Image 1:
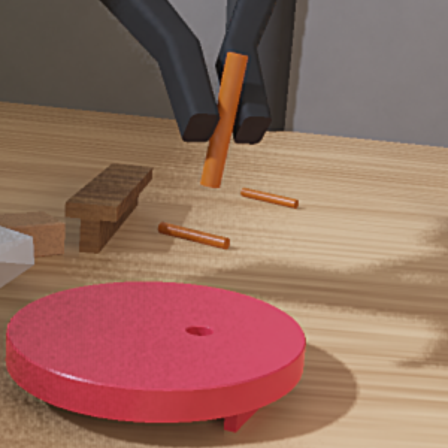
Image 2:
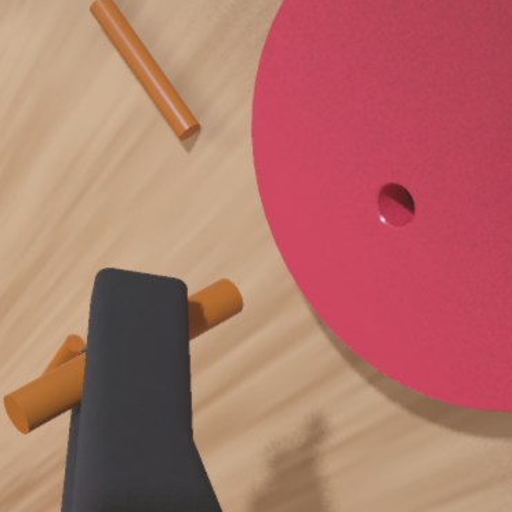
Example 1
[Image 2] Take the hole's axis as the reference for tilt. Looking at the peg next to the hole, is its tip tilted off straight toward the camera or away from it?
Its tip is tilted off toward the camera.
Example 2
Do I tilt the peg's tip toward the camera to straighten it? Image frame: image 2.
No.
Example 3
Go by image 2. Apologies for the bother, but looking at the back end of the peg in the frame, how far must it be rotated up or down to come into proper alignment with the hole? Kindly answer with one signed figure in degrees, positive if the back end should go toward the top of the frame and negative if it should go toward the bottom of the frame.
+3°
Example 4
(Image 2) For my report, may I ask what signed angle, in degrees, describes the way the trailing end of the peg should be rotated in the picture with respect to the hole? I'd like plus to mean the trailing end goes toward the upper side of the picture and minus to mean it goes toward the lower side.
+3°
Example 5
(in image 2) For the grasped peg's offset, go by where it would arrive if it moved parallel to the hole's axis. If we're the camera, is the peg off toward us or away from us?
toward us
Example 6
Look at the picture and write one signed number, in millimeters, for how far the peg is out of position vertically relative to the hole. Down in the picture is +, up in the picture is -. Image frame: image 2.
+1.3 mm
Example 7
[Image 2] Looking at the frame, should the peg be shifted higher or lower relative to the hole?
Higher
